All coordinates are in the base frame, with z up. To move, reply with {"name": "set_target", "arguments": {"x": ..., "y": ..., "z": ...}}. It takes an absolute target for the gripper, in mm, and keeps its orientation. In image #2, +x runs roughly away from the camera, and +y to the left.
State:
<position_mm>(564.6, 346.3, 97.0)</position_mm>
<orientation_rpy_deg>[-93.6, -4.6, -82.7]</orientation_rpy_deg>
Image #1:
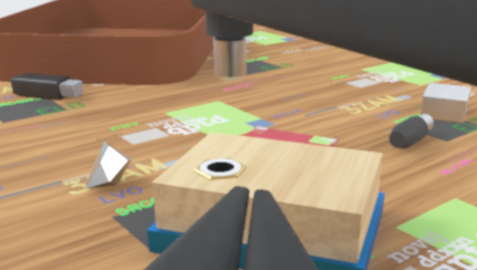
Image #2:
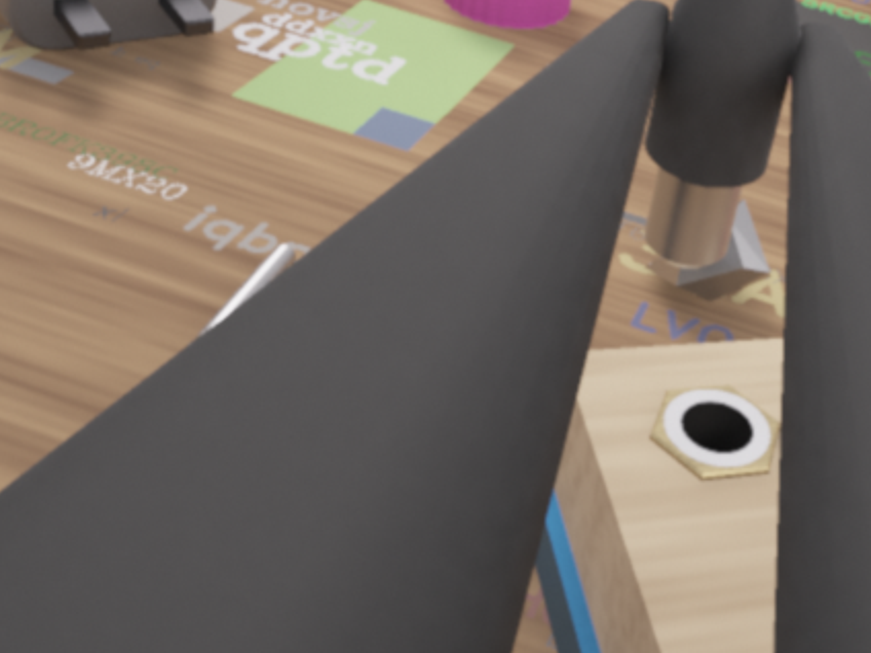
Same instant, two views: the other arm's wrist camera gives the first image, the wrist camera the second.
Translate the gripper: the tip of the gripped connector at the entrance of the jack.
{"name": "set_target", "arguments": {"x": 582.9, "y": 337.3, "z": 57.0}}
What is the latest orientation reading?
[-93.6, -4.6, -82.7]
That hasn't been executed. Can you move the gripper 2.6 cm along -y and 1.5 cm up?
{"name": "set_target", "arguments": {"x": 564.6, "y": 320.3, "z": 112.0}}
